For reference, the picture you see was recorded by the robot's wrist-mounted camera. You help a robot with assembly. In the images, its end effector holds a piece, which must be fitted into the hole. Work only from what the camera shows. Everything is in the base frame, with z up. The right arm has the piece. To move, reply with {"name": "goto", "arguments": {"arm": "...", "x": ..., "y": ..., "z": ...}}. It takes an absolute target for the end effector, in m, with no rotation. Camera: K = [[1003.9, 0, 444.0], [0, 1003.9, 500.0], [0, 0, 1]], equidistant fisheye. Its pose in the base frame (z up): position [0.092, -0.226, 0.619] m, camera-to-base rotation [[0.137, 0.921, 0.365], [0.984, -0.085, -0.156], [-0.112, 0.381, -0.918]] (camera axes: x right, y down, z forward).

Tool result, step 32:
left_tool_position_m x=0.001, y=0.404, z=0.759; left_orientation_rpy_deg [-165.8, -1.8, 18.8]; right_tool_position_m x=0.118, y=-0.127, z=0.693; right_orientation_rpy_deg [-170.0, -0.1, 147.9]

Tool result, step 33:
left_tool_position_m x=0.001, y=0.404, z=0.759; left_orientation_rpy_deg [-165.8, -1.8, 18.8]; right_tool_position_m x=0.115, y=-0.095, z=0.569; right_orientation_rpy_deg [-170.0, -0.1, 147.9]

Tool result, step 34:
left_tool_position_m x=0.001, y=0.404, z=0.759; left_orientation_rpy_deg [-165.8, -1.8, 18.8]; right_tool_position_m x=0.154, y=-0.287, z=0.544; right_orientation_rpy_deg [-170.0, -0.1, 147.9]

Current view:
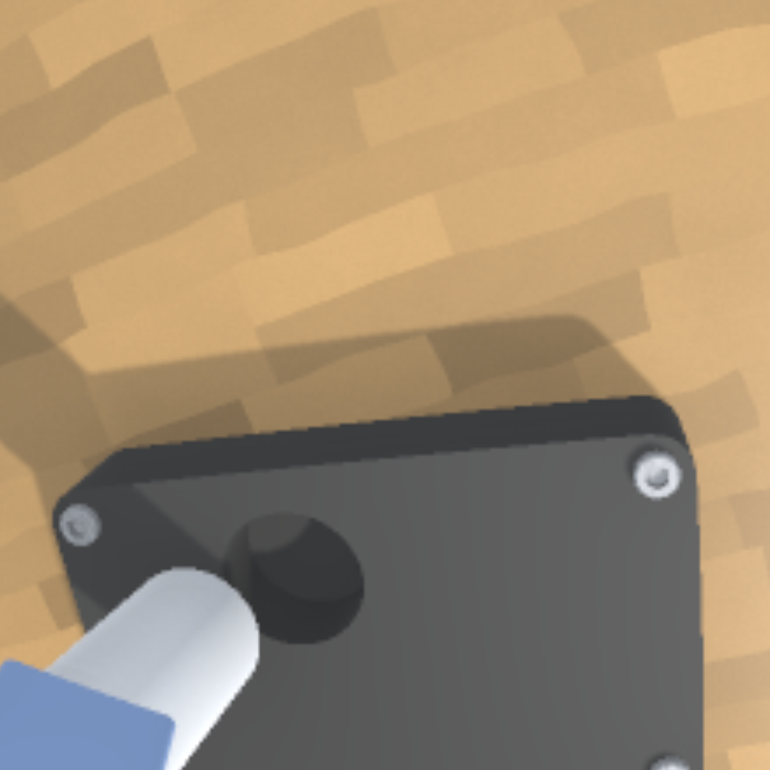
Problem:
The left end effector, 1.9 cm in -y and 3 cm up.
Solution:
{"name": "goto", "arguments": {"arm": "left", "x": 0.001, "y": 0.385, "z": 0.789}}

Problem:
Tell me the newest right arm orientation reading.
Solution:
[-170.0, -0.1, 147.9]
